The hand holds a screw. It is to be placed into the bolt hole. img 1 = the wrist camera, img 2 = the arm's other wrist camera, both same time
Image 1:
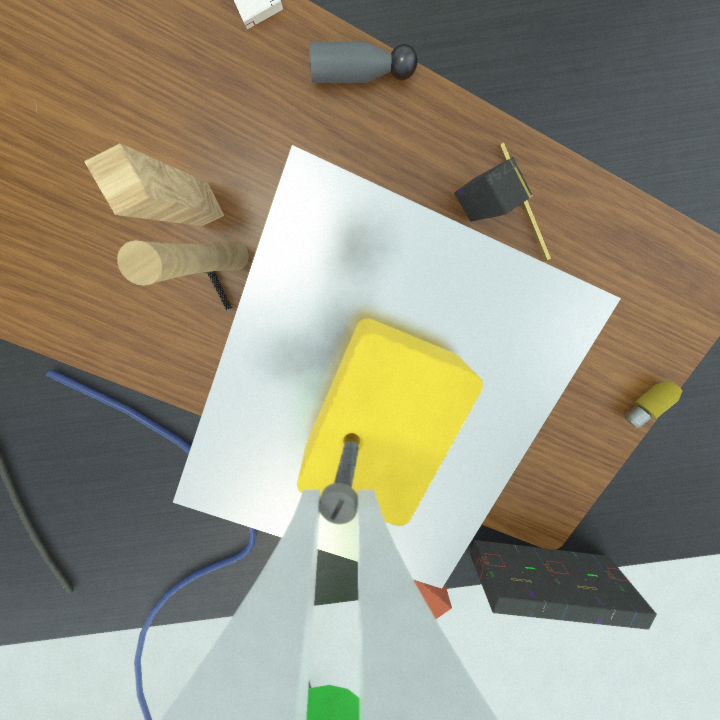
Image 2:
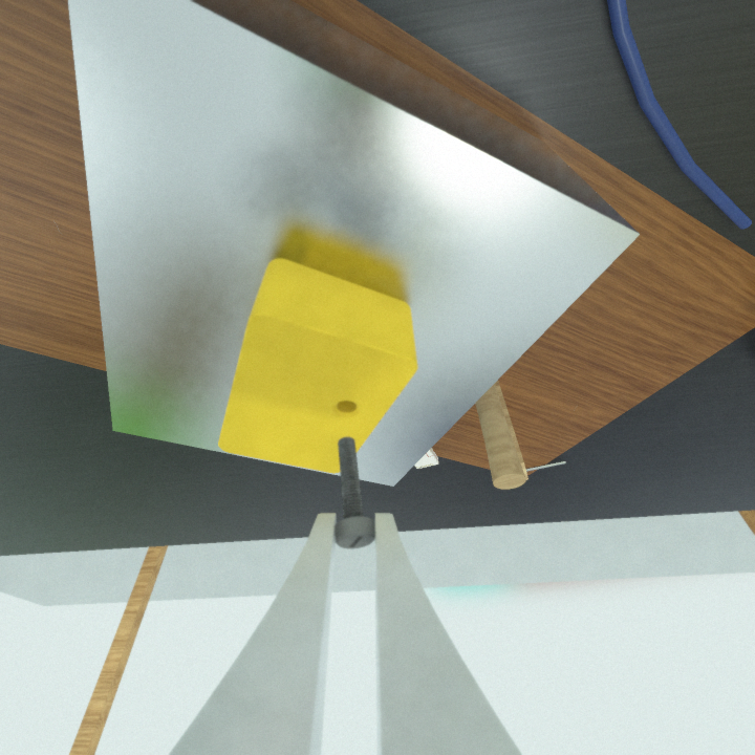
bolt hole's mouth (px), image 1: (351, 442)
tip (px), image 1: (351, 447)
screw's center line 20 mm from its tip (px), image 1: (343, 480)
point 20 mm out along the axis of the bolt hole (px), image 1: (351, 471)
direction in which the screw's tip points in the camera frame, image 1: [0.10, -0.28, 0.95]
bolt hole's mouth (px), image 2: (346, 409)
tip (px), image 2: (346, 441)
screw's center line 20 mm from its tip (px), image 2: (351, 496)
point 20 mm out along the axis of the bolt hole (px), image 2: (343, 459)
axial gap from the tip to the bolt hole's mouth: 10.7 mm
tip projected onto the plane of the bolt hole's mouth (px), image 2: (347, 416)
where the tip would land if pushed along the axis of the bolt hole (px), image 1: (351, 433)
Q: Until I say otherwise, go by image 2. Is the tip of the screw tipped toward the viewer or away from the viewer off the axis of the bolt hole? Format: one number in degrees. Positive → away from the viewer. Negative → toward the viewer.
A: 1
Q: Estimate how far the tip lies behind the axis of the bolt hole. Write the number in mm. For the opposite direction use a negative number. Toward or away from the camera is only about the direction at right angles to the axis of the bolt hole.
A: 3.9
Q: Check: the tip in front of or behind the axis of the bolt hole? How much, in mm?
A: 3.9 mm behind
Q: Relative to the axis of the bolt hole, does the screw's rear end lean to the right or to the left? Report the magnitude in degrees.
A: 7° right
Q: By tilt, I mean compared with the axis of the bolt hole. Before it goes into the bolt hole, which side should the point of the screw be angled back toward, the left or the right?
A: It should be angled back toward the right.
